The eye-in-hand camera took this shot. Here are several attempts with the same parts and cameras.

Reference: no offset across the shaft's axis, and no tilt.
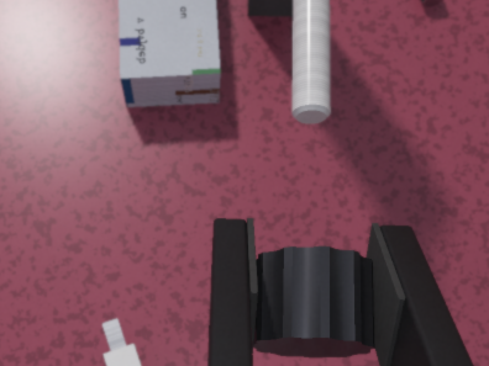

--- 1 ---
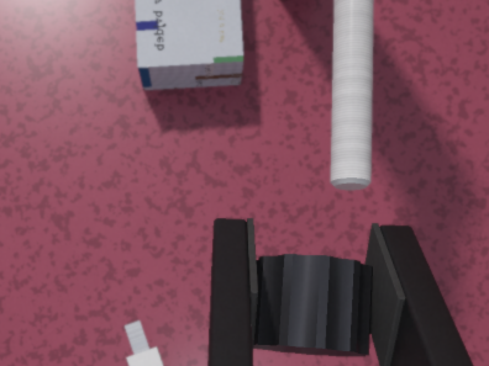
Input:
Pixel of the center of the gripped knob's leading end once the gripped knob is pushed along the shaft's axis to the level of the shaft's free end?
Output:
[313, 185]
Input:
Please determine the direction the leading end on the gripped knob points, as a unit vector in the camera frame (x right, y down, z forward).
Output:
[0.09, -0.98, 0.17]
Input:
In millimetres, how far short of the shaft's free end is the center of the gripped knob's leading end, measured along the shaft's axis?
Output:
14.5 mm

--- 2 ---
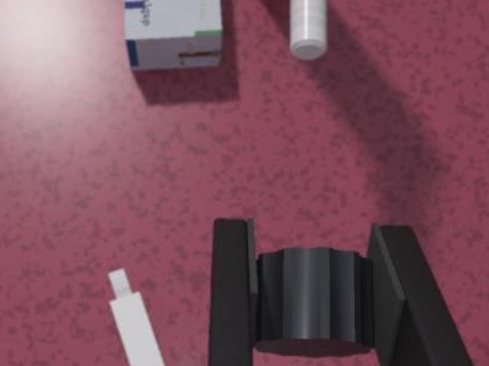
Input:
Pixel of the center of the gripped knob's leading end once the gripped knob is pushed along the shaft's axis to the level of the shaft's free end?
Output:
[311, 39]
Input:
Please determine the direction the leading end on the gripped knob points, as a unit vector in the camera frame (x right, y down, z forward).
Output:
[0.05, -0.96, 0.27]
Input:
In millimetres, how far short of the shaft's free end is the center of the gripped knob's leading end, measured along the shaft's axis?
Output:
45.0 mm

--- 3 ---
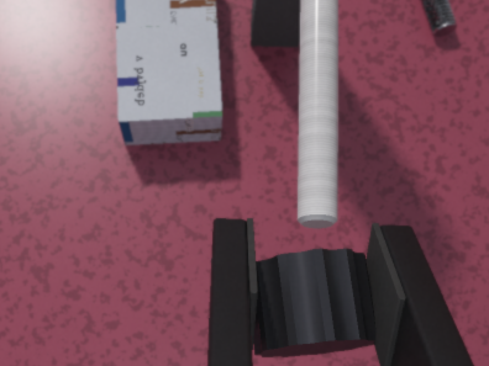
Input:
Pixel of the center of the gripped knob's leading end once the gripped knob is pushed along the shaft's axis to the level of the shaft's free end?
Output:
[304, 223]
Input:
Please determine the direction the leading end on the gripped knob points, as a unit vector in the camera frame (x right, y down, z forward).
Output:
[-0.09, -0.97, 0.24]
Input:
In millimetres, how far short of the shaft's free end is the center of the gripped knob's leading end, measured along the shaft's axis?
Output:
7.3 mm

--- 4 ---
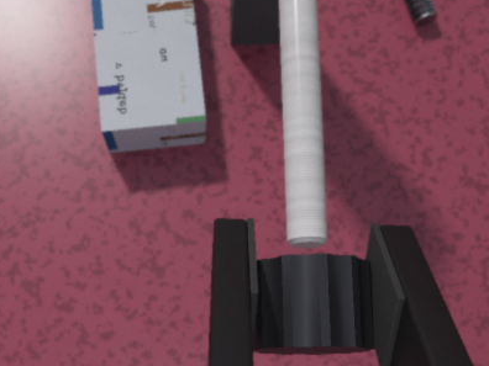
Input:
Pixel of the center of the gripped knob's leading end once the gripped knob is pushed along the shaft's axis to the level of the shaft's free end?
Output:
[307, 245]
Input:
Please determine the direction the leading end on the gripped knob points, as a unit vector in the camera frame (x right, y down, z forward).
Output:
[0.00, -0.98, 0.20]
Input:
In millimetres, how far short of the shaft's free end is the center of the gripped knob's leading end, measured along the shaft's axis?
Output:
3.6 mm

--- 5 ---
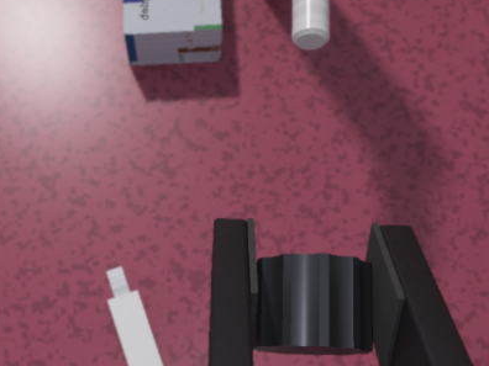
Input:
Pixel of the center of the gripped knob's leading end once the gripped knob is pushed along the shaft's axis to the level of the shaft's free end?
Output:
[310, 41]
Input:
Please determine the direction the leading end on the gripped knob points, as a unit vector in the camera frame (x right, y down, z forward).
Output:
[0.04, -0.98, 0.19]
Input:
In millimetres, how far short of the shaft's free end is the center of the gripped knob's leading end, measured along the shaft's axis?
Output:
45.0 mm

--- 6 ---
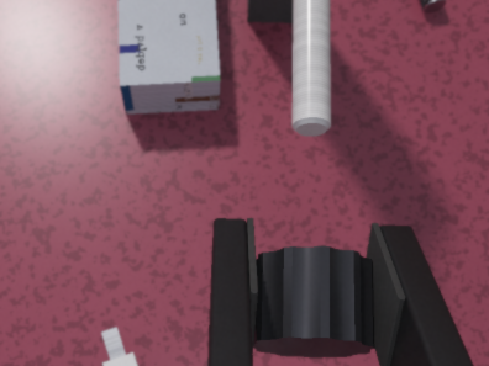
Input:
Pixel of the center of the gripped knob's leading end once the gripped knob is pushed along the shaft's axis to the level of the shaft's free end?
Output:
[311, 130]
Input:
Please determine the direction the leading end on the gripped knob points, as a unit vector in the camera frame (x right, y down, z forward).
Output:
[0.06, -0.96, 0.28]
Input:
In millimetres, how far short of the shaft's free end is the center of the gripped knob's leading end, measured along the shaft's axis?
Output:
25.8 mm

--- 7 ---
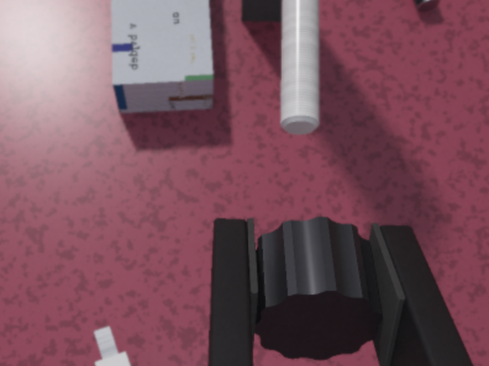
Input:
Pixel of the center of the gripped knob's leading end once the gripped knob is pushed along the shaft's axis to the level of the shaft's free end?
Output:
[310, 128]
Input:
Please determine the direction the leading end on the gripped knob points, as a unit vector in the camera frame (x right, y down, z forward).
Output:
[0.04, -0.78, 0.62]
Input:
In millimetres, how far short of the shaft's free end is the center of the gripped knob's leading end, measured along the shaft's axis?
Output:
24.7 mm
